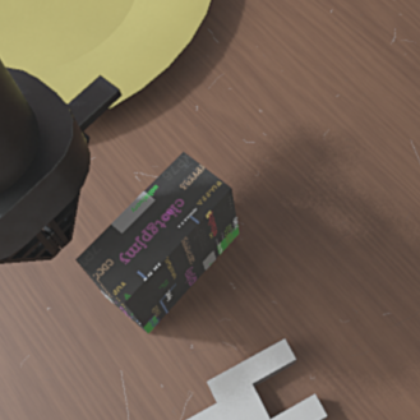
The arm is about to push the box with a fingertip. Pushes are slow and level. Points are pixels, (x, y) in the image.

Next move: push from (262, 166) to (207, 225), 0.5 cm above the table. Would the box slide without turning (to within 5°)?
Yes
